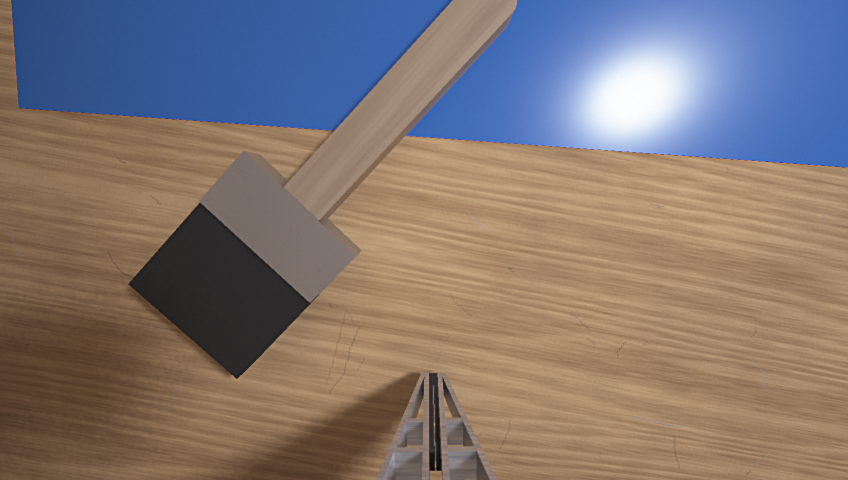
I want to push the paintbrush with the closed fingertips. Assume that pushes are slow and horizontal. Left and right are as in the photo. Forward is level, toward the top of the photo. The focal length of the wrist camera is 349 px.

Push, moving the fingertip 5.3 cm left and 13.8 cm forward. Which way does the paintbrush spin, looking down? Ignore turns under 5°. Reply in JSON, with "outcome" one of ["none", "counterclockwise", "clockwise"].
{"outcome": "counterclockwise"}

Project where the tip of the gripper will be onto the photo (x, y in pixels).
[292, 29]

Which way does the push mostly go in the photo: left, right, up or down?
up

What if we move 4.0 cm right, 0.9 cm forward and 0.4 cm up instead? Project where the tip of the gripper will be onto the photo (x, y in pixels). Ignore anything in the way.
[532, 366]

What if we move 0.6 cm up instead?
[433, 388]
